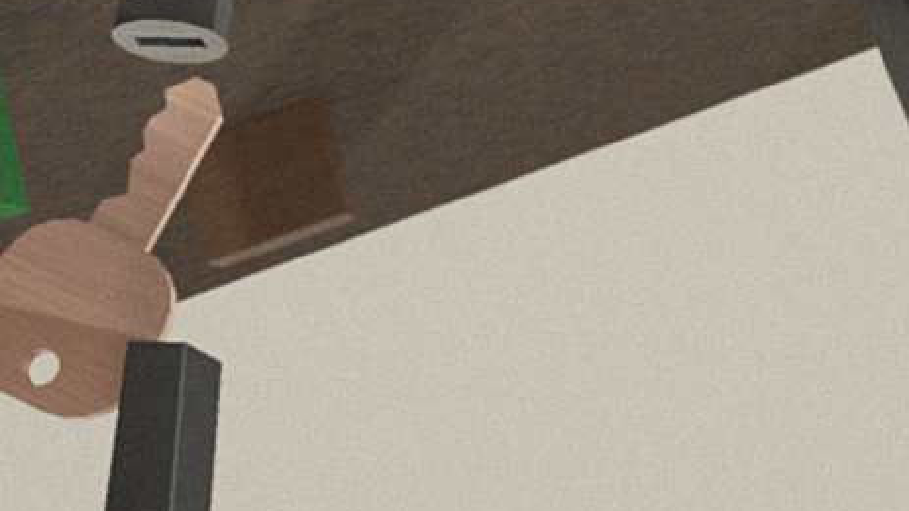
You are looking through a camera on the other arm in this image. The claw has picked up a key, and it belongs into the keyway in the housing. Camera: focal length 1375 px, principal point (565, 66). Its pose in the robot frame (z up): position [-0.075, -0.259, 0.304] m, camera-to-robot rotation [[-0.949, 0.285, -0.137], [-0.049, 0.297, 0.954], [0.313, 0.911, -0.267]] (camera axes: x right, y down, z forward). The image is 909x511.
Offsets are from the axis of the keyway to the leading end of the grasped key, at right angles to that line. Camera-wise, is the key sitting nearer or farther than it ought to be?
farther
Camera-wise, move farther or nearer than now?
Nearer
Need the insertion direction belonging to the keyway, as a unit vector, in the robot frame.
[-0.34, 0.07, -0.94]
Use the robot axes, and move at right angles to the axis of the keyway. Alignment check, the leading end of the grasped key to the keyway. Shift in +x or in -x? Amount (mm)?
+x, 3.6 mm
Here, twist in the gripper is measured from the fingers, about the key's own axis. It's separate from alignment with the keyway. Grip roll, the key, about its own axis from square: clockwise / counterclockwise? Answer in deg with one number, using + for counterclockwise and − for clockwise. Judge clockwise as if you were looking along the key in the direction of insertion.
-8
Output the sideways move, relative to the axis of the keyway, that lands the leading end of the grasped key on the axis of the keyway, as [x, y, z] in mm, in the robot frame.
[3.6, -3.9, -1.6]
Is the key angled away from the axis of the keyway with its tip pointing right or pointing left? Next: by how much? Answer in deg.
right, 21°
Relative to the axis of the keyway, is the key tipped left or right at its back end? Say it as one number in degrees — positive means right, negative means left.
-21
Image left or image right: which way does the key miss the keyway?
Image right
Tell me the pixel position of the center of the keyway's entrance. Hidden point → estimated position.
(170, 41)
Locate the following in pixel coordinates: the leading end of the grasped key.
(205, 83)
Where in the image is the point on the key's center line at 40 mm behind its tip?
(30, 392)
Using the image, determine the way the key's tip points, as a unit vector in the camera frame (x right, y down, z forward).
[0.40, -0.85, 0.34]
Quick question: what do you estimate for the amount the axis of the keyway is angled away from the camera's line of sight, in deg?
69°
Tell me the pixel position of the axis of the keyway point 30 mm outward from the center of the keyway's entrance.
(134, 291)
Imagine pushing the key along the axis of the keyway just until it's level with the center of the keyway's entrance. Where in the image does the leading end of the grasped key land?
(209, 55)
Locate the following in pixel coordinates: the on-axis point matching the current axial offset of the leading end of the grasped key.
(166, 70)
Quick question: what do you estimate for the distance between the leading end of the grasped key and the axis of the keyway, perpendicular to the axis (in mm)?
5.5 mm
